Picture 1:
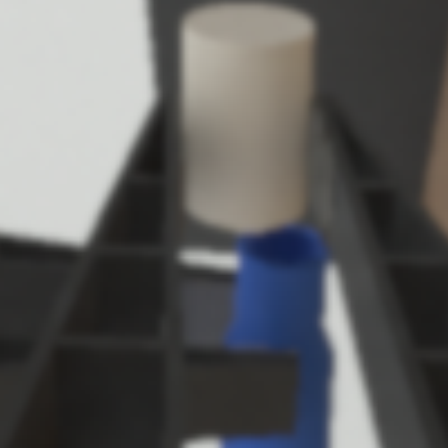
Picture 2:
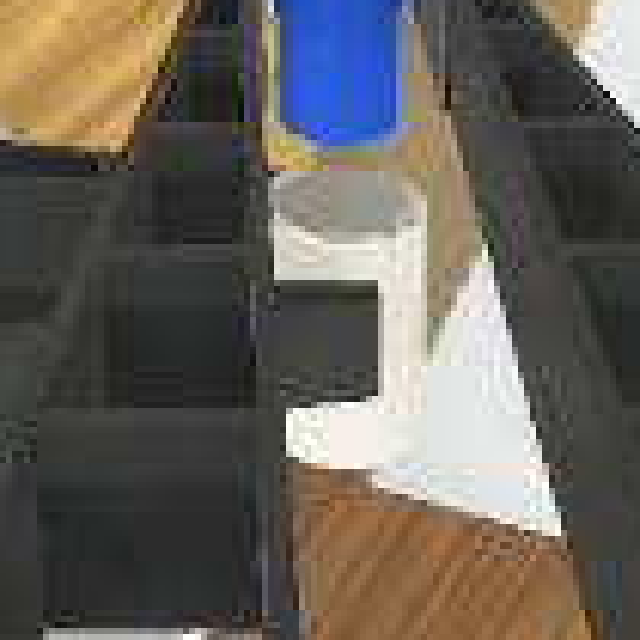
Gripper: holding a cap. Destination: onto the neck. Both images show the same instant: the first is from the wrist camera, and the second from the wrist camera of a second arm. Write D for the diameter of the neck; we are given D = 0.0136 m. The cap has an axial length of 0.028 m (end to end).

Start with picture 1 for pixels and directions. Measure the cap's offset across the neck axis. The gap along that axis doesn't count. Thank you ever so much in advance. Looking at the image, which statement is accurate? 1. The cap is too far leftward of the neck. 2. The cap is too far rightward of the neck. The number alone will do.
1
